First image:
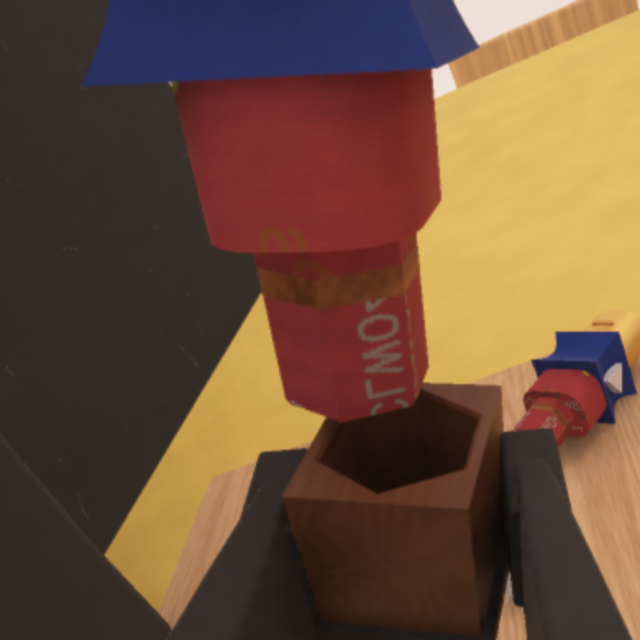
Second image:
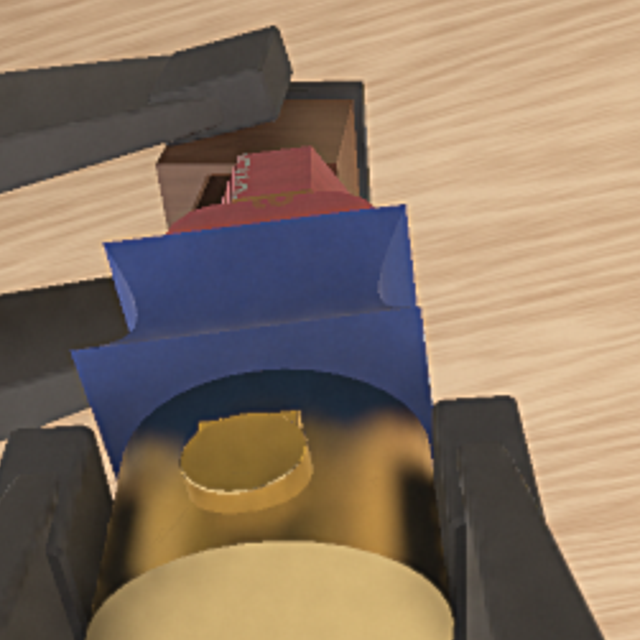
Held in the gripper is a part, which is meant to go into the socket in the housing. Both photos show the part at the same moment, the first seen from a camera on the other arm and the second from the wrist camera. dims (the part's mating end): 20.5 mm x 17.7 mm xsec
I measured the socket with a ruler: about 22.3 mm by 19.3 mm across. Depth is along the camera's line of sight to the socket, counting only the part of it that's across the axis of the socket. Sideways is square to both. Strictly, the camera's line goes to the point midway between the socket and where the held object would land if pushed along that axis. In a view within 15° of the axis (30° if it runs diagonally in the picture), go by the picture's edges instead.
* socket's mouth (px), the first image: [400, 436]
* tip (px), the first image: [360, 388]
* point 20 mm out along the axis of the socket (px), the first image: [376, 298]
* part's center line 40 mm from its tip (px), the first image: [308, 51]
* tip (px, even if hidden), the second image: [285, 206]
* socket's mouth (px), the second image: [255, 237]
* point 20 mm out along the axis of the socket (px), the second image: [232, 306]
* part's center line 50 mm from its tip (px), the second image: [278, 406]
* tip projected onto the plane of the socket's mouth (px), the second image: [289, 195]
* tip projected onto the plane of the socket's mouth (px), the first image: [364, 409]

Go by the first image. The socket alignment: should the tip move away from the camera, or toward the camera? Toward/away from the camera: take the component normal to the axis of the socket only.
toward

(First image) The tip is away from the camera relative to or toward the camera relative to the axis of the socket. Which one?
away

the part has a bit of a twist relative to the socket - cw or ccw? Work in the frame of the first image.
ccw

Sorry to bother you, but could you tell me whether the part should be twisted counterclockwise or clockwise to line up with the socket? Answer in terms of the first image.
Clockwise

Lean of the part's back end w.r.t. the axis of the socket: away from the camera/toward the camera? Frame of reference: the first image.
away
